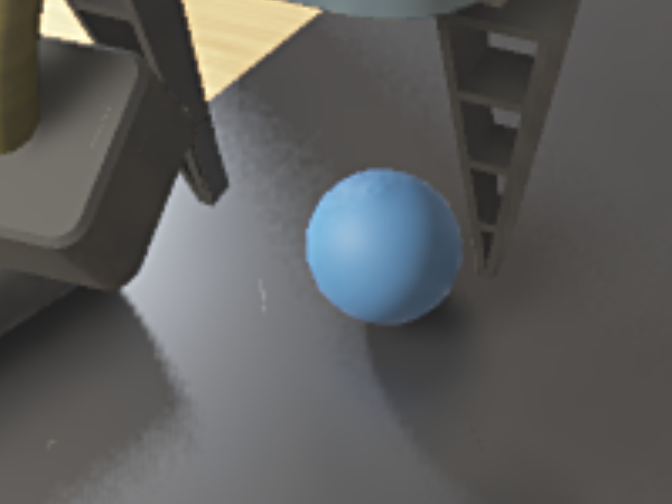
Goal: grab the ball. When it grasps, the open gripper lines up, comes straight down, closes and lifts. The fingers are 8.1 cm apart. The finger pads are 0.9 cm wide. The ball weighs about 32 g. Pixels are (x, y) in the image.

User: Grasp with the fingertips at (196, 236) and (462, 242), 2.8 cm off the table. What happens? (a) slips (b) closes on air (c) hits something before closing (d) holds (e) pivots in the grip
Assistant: d
